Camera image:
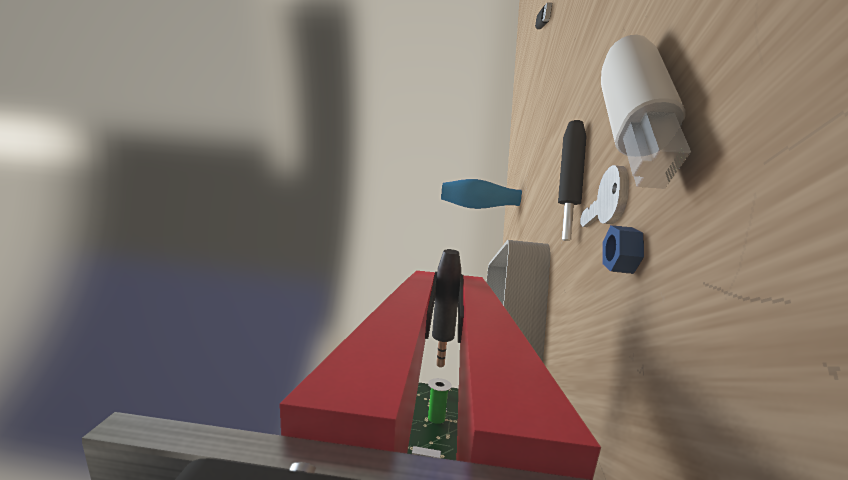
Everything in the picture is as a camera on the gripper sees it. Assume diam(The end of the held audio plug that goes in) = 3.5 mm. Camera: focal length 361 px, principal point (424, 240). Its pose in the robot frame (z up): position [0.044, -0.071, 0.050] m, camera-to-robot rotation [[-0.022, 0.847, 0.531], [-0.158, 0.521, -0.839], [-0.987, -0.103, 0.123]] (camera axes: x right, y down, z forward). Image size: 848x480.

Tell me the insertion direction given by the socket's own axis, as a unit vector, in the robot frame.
[0.90, 0.43, 0.00]
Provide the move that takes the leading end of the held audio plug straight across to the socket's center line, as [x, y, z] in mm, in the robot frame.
[-0.6, 1.2, -0.6]
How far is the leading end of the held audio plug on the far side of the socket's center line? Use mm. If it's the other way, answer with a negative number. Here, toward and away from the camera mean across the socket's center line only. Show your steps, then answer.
Tip at (440, 365), socket at (439, 384)
Gap along the axis ≈ 7.3 mm
Pushed straight in, it lands at (438, 382)
Its miss has a component of 1.6 px away from the camera
Scale that way ≈ 1.24 px/mm
Offset = 1.6 / 1.24 = 1.3 mm
So: +1.3
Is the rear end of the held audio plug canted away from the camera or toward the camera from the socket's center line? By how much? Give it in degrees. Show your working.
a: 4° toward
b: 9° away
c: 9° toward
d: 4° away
If it were straight, the held audio plug would be seen about 64° from end-on
It's seen about 55° from end-on
Its rear end leans 64 - 55 = 9° toward the camera, so its tip points away from the camera
So: c
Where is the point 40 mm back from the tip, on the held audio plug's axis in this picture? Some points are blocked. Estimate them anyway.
(449, 275)
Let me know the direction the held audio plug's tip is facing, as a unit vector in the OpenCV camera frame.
[-0.07, 0.96, 0.28]
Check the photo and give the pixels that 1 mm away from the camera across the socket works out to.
1.2
